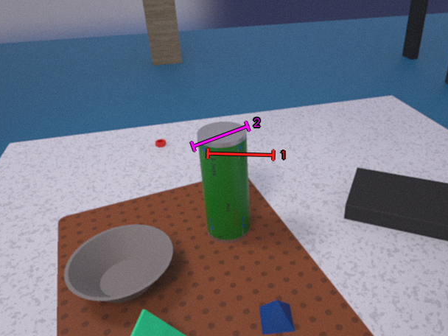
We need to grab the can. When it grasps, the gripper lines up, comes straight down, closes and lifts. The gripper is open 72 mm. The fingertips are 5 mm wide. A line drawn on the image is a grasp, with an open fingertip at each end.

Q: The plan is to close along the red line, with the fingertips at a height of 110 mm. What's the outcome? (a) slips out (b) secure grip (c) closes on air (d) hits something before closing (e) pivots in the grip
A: d
